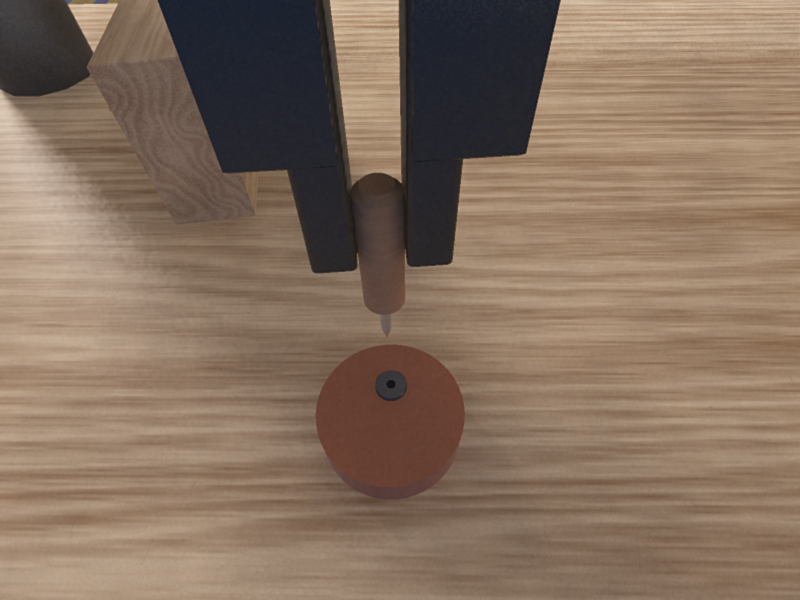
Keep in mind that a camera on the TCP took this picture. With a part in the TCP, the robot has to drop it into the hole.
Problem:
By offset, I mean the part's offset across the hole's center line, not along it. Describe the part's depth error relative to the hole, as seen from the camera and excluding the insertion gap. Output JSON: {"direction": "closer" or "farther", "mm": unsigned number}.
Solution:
{"direction": "closer", "mm": 4.6}
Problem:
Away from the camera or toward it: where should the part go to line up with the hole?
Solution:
Away from it
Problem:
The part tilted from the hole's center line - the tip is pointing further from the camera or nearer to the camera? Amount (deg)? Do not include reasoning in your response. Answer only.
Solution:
nearer, 2.5°
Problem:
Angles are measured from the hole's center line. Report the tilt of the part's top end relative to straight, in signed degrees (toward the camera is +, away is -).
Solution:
-2.5°
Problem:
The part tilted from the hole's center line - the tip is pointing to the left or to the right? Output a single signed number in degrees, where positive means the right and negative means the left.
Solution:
-0.2
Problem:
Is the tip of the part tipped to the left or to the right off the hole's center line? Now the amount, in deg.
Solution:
left, 0.2°
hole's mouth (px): [390, 384]
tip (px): [387, 336]
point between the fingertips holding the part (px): [380, 245]
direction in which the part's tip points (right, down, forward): [0.03, 0.62, 0.78]
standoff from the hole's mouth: 45.8 mm
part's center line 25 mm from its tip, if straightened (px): [383, 290]
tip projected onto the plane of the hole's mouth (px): [391, 394]
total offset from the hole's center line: 4.7 mm
